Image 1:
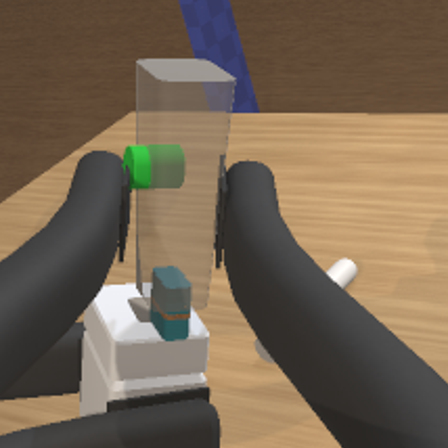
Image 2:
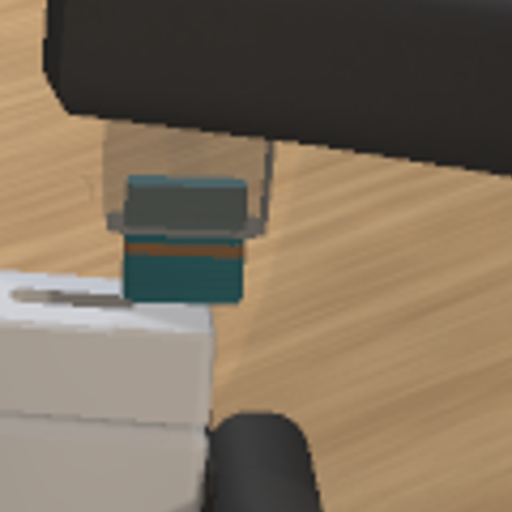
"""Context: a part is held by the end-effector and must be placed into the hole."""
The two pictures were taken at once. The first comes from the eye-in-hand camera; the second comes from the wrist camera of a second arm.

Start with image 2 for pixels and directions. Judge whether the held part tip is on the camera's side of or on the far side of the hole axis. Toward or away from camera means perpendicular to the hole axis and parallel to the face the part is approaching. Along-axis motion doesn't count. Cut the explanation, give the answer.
Far side

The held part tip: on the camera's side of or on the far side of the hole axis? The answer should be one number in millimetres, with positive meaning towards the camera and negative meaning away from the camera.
-1.7

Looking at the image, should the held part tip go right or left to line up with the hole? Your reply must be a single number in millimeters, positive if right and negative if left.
-7.5

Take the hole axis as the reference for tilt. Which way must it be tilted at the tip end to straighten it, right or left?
left

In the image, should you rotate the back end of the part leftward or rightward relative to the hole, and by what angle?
Rightward, 2°

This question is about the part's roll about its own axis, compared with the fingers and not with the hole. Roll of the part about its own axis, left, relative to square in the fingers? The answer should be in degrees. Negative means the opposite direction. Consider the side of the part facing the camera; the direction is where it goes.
-18

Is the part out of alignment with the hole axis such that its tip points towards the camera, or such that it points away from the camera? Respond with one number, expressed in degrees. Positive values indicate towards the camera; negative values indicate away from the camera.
0
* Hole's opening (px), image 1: x=145, y=309
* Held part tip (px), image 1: x=168, y=329
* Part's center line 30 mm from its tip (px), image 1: x=180, y=133
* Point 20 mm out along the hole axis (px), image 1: x=153, y=186
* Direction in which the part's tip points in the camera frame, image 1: [-0.07, 0.97, 0.22]
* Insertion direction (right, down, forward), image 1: [-0.07, 0.96, 0.26]
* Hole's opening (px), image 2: x=72, y=299
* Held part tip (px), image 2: x=181, y=297
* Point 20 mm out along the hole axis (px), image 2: x=94, y=10
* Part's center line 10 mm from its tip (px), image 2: x=187, y=156
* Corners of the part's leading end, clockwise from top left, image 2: x=124, y=289, x=236, y=293, x=240, y=305, x=125, y=302
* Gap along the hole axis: 0.3 mm
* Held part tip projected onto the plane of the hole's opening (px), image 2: x=181, y=302
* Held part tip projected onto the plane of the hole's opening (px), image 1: x=168, y=331

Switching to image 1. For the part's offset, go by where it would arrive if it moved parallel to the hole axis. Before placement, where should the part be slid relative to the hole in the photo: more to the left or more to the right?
It should be slid more to the left.

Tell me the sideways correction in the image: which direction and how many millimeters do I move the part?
Left, 3.6 mm

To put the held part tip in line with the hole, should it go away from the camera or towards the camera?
Away

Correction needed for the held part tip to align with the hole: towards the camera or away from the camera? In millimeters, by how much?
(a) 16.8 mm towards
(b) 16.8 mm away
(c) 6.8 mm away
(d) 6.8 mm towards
c
